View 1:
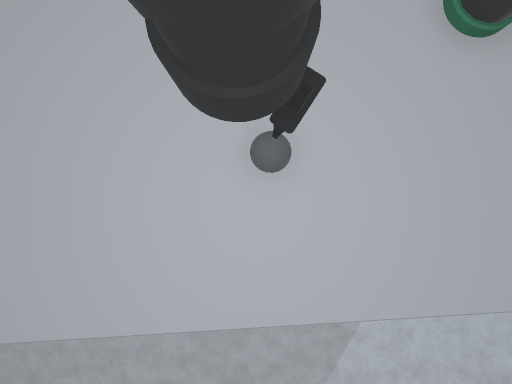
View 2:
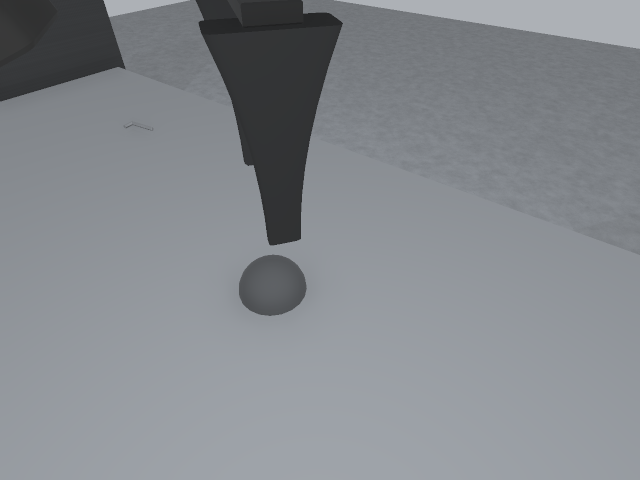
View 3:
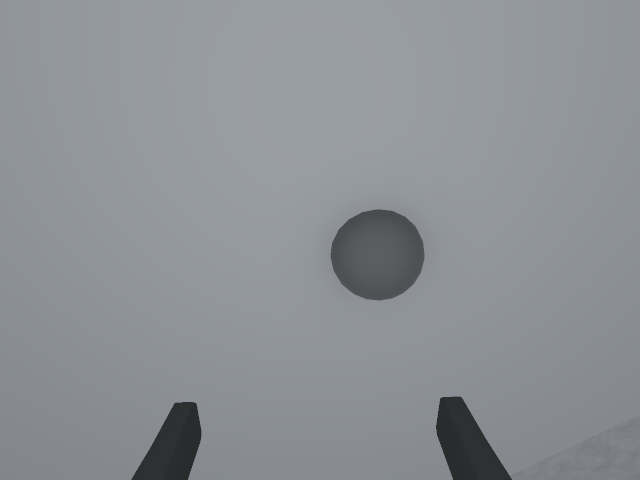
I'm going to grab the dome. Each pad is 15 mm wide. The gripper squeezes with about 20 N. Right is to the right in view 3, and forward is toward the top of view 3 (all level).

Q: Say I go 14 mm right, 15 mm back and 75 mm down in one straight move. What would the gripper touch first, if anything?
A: Nothing
